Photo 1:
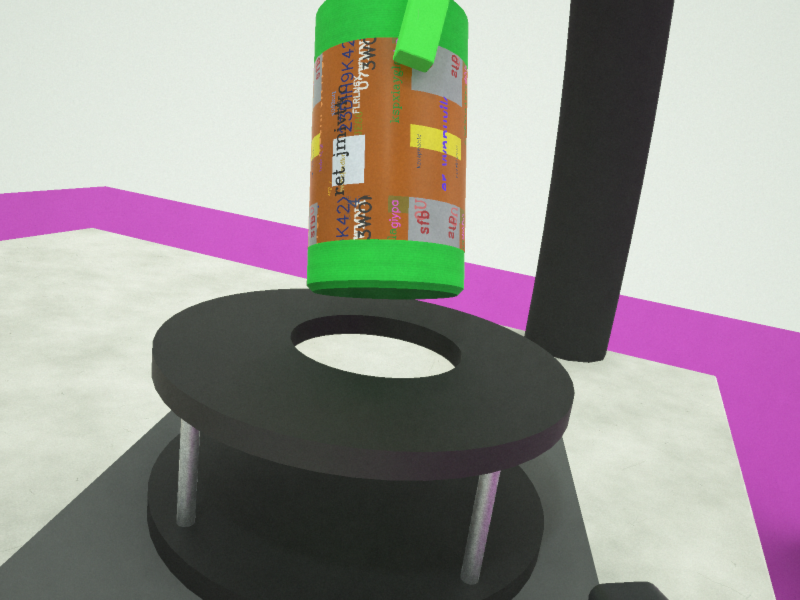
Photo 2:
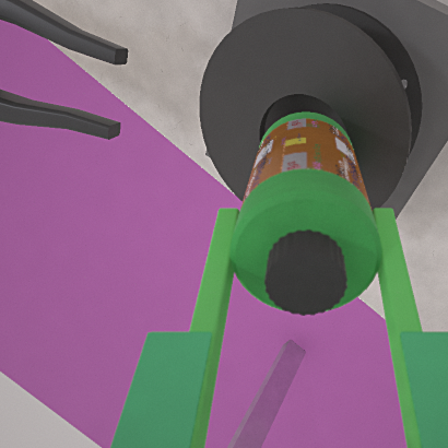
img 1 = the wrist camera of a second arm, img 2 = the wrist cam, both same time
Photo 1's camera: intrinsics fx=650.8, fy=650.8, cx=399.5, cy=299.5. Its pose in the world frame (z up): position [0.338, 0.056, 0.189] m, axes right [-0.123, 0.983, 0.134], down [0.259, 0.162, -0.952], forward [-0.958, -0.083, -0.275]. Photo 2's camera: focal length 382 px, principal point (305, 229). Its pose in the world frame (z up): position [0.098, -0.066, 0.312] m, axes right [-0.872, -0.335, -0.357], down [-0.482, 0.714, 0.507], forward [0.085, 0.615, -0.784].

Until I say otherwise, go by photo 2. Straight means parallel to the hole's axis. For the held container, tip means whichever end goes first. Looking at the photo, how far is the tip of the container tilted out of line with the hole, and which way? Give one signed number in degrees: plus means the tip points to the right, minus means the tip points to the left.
-21°
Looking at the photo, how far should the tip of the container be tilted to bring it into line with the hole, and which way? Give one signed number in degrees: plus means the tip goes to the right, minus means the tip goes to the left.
21°
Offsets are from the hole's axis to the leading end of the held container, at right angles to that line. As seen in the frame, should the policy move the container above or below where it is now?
Above
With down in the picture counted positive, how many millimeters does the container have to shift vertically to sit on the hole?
-2 mm
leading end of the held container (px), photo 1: (385, 294)
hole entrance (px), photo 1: (377, 342)
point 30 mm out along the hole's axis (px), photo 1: (389, 251)
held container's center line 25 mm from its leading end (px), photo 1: (387, 218)
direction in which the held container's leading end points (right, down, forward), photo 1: [-0.02, 1.00, -0.07]
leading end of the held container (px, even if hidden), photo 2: (305, 158)
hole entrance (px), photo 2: (302, 143)
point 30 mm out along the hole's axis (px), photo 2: (281, 163)
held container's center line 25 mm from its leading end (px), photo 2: (305, 178)
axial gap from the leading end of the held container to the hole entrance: 1.4 cm
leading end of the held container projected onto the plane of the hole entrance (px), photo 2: (314, 149)
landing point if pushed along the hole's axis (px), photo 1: (379, 334)
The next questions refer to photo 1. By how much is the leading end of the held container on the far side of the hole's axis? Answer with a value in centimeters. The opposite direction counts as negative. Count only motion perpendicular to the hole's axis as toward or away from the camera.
0.8
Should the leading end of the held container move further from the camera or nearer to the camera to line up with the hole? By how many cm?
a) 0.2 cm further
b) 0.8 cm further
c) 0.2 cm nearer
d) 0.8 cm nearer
d
